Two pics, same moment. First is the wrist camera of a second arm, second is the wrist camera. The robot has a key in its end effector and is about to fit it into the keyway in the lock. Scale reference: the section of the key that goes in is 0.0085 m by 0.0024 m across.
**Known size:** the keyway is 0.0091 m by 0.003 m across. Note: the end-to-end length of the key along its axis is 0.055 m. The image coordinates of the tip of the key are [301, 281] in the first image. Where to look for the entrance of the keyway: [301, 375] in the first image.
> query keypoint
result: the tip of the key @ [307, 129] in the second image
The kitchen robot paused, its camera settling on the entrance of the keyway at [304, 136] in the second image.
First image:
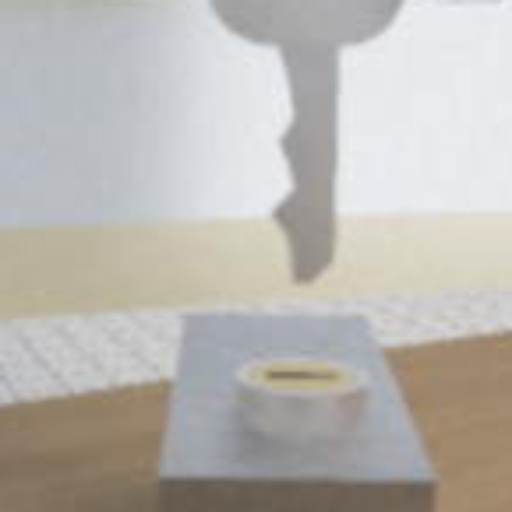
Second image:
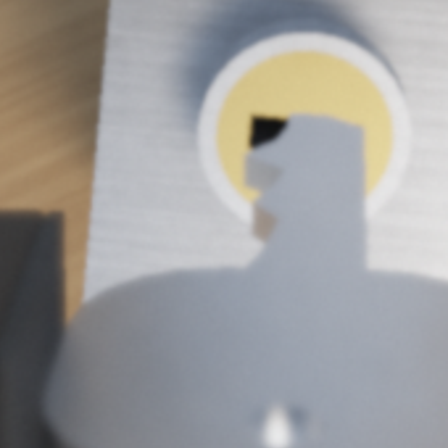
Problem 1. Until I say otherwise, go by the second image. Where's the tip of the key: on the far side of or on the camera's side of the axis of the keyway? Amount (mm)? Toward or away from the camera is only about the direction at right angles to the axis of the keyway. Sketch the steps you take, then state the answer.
The second image: leading end at [307, 129], keyway at [304, 136]
The first image: leading end at [301, 281], keyway at [301, 375]
Let g be the gap along the axis, d the offset away from the second image's camera, and s the offset to the right in the second image
s ≈ 0.2 mm
In the second image it looks -0.6 mm out along the axis: 0.29 g + 0.96 d = -0.6
In the first image it looks 12.3 mm out along the axis: 0.96 g - 0.27 d + 0.05 s = 12.3
Solving: g = 11.6 mm, d = -4.1 mm
Answer: Camera's side, 4.1 mm

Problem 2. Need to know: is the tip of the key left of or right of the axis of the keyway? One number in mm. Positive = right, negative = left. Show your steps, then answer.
Leading end at [307, 129], keyway at [304, 136]
Gap along the axis ≈ 11.6 mm
Pushed straight in, it lands at [306, 88]
Its miss has a component of 2.8 px right
Scale that way ≈ 12.4 px/mm
Offset = 2.8 / 12.4 = 0.2 mm
Answer: 0.2

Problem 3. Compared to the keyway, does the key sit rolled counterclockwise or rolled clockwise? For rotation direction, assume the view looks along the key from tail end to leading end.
Counterclockwise

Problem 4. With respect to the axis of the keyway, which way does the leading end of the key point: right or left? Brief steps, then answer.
Leading end at [307, 129]
30 mm back along its center line: [296, 292]
If it were straight, that would be at [312, 273]
The difference has a component of 16.3 px left
At about 16.88 px/mm, that's 16.3 / 16.88 = 1.0 mm
Its tail end leans asin(1.0 / 30) = 2° that way, so its leading end points right
Answer: Right

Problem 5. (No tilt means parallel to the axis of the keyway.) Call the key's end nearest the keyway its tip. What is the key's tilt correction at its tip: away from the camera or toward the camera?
The tip needs 2° away from the camera.
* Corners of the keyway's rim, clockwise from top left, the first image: [265, 371], [336, 373], [338, 380], [266, 378]
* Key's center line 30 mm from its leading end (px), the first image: [305, 49]
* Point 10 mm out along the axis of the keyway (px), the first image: [304, 300]
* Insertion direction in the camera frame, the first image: [-0.04, 0.95, 0.31]
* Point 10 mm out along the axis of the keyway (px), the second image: [305, 175]
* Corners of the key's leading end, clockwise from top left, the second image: [290, 113], [324, 114], [324, 144], [290, 144]
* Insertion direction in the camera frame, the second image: [0.00, -0.17, 0.99]
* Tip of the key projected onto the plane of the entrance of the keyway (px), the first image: [297, 367]
